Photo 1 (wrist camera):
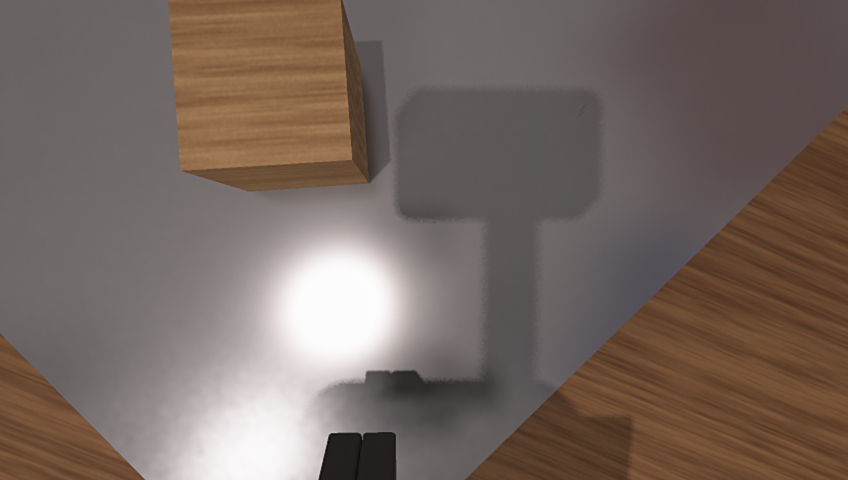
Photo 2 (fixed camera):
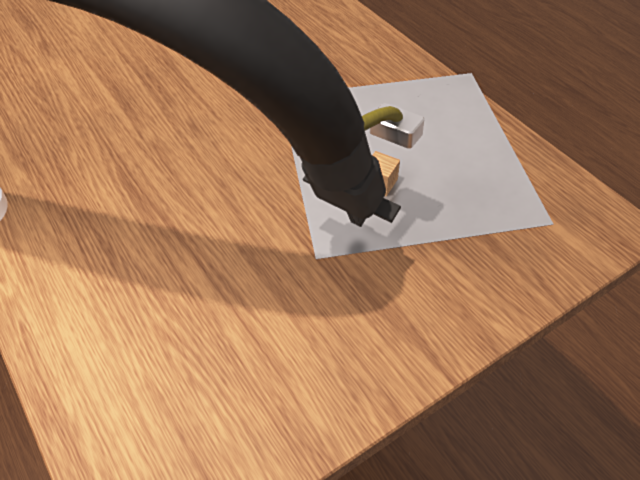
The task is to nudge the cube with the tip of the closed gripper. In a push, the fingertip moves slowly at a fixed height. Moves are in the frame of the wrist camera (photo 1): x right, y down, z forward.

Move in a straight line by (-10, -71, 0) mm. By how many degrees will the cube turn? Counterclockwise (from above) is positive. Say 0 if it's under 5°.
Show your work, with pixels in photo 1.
The push goes from (363, 465) to (316, 147).
In photo 1, it goes mostly up.
The center of mass is at (286, 108). Projected to the push's height, it's at (276, 97).
The push's line passes right of the center of mass.
Pushing up, right of the center of mass, turns it counterclockwise.
Answer: 7
